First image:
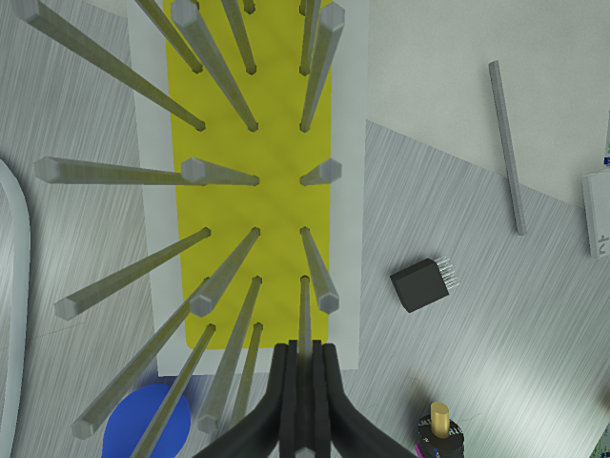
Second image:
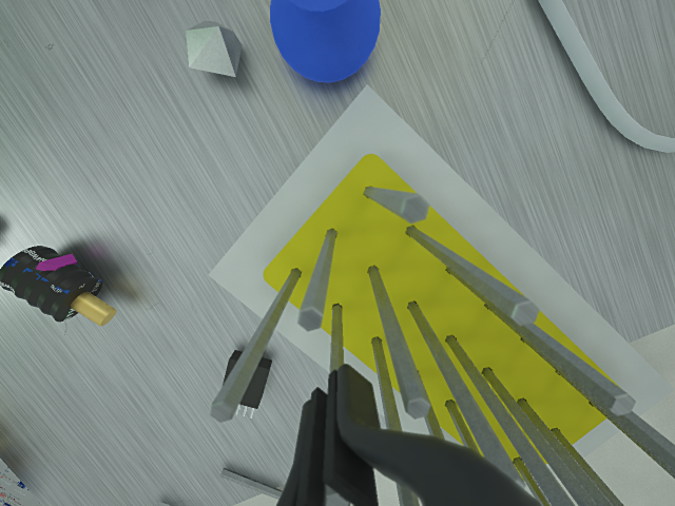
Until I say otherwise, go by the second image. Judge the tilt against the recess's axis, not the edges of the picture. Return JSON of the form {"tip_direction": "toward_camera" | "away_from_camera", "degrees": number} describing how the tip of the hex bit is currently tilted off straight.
{"tip_direction": "away_from_camera", "degrees": 3}
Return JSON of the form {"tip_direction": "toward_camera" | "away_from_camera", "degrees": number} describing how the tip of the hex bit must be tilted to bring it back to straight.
{"tip_direction": "toward_camera", "degrees": 3}
